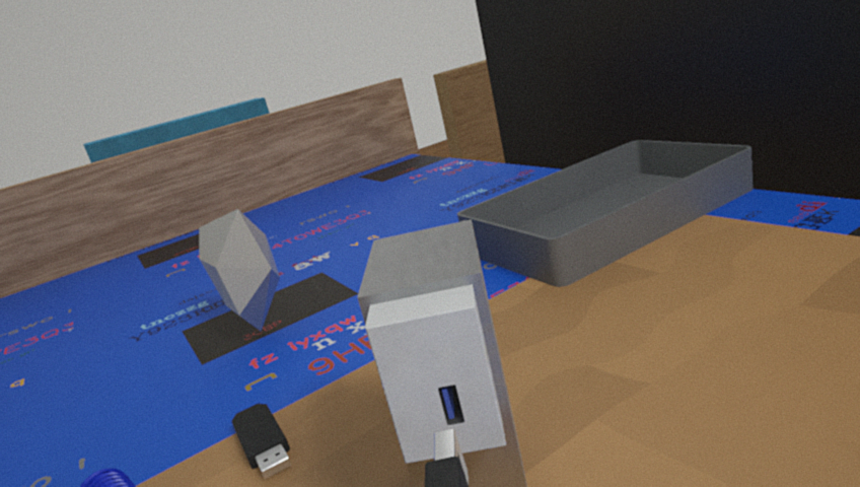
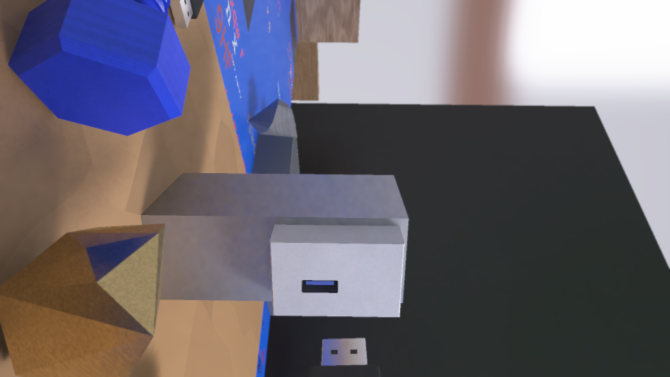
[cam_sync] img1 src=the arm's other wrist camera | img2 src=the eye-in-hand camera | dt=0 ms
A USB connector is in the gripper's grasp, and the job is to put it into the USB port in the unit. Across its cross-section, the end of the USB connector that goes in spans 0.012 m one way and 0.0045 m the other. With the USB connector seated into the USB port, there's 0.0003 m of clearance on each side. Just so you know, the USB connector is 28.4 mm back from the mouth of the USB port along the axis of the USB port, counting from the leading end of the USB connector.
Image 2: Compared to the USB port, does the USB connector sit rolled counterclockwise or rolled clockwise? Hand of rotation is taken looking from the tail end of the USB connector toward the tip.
Counterclockwise

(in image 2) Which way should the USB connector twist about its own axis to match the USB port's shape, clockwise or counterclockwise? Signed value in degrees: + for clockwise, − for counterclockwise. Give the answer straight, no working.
3

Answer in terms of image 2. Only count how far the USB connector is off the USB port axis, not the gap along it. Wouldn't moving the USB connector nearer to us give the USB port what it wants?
Yes

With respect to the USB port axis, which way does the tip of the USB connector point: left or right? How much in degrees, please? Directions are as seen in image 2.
0 degrees
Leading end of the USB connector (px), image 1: [451, 451]
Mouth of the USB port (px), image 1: [451, 405]
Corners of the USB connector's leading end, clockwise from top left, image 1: [434, 432], [454, 427], [467, 470], [448, 474]
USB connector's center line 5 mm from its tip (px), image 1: [451, 467]
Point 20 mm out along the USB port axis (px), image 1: [453, 455]
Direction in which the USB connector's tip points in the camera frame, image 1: [0.01, -0.34, 0.94]
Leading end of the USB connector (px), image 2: [344, 344]
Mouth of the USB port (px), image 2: [319, 286]
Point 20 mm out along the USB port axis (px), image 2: [317, 323]
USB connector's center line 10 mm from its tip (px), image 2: [344, 369]
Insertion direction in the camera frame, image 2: [0.01, -0.34, 0.94]
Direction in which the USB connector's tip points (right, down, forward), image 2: [0.01, -0.34, 0.94]
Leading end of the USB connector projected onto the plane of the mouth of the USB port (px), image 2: [343, 289]
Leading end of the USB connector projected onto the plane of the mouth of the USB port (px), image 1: [448, 380]

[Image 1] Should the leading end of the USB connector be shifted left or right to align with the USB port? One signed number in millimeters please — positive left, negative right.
0

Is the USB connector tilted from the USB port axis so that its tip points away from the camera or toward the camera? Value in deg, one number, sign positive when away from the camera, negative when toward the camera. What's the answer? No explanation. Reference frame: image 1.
0
